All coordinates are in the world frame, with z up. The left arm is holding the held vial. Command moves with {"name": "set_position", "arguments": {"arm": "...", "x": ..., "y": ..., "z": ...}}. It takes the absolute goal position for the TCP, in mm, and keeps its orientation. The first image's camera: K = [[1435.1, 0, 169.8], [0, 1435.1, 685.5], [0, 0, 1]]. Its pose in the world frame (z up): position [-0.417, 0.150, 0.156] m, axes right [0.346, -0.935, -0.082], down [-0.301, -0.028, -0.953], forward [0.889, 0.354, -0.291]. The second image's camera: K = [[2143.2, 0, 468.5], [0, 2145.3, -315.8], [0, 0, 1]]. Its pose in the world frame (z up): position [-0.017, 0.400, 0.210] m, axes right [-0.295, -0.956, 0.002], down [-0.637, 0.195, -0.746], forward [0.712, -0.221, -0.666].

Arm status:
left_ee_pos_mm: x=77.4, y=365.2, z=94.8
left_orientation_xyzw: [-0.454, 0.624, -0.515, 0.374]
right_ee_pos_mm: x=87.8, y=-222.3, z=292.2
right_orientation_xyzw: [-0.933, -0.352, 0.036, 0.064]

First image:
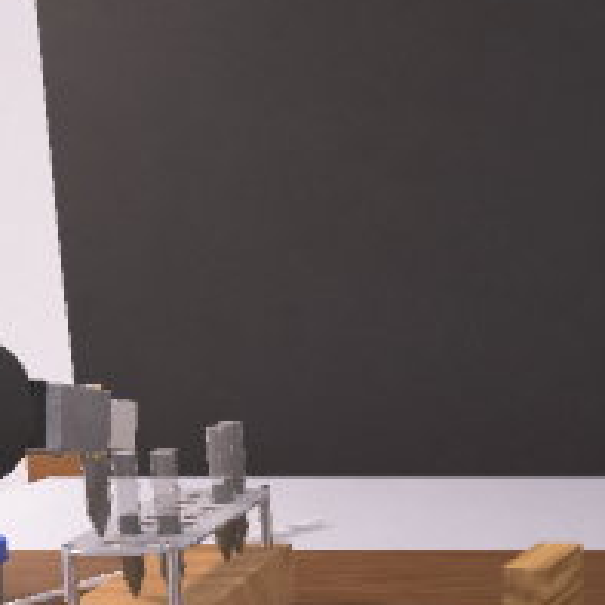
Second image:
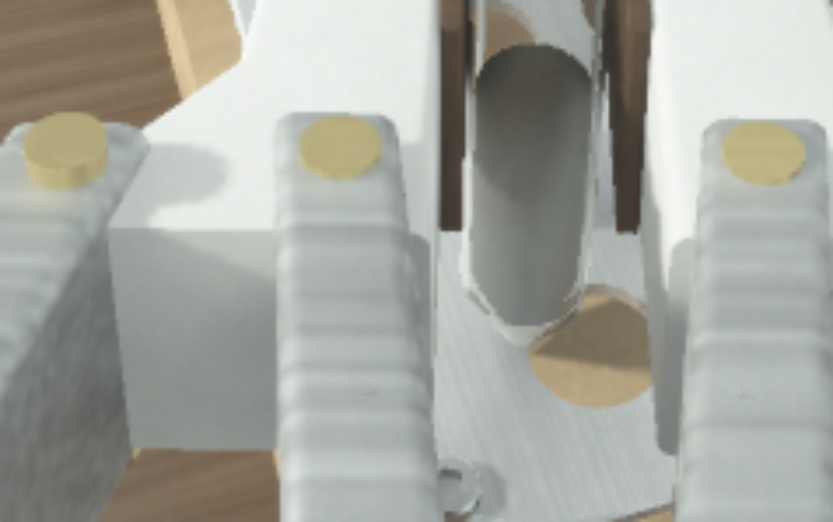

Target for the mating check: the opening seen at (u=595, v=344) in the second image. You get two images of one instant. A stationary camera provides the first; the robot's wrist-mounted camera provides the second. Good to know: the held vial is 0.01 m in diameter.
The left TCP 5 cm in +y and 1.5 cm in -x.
{"name": "set_position", "arguments": {"arm": "left", "x": 62.4, "y": 415.2, "z": 94.8}}
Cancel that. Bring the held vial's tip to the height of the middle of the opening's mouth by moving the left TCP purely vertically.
{"name": "set_position", "arguments": {"arm": "left", "x": 77.4, "y": 365.2, "z": 93.2}}
